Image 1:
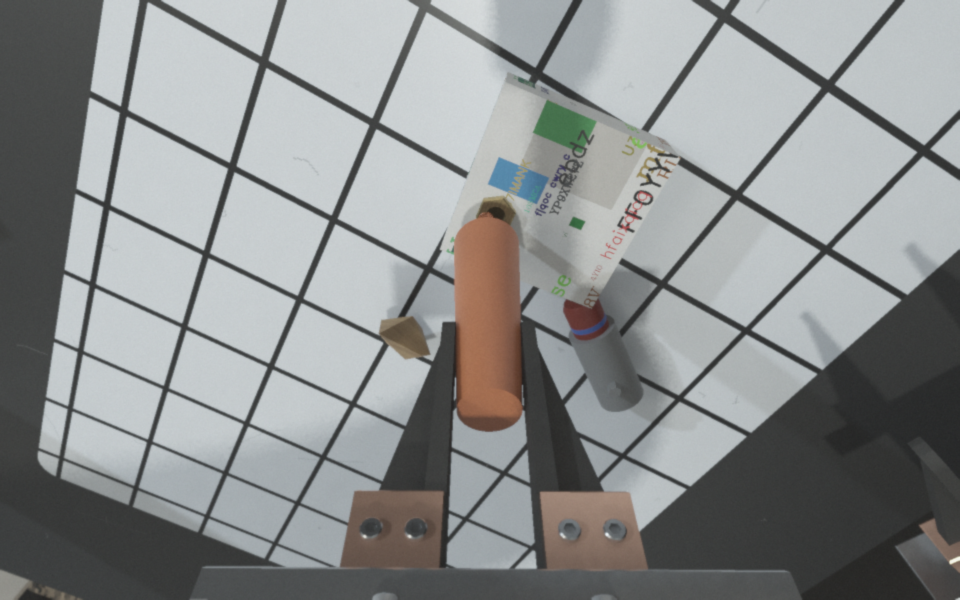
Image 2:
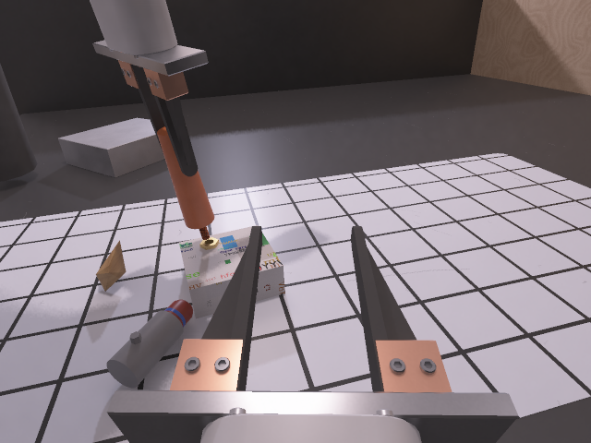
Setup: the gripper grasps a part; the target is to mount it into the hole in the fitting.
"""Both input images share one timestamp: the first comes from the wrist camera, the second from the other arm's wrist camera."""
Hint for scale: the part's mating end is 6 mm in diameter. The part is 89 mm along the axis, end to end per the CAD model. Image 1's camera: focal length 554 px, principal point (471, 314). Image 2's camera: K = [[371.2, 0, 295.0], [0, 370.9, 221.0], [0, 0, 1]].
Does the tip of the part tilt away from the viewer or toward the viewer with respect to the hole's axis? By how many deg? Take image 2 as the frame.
8 deg away
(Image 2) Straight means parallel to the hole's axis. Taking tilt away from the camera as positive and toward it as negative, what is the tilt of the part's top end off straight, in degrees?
-8°
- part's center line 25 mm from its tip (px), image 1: (486, 258)
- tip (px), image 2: (206, 237)
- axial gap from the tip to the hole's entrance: 2.4 mm
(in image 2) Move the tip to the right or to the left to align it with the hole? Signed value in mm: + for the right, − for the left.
1.7
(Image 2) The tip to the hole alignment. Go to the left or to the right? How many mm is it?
1.7 mm right
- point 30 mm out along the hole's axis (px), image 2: (202, 206)
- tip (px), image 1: (486, 219)
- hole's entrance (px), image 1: (495, 216)
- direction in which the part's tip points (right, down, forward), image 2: [0.11, 0.78, 0.61]
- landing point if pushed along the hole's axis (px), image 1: (486, 216)
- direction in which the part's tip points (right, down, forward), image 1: [0.01, -0.64, 0.77]
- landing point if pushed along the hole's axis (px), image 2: (206, 240)
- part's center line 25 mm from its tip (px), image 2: (197, 211)
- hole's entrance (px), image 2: (209, 241)
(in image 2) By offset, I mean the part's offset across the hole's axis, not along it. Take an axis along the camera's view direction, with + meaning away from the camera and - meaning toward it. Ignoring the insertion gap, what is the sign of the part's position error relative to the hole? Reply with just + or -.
+
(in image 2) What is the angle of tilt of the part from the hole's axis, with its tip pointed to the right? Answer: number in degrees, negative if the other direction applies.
6
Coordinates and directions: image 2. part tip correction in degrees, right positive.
-6
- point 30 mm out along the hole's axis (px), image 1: (490, 250)
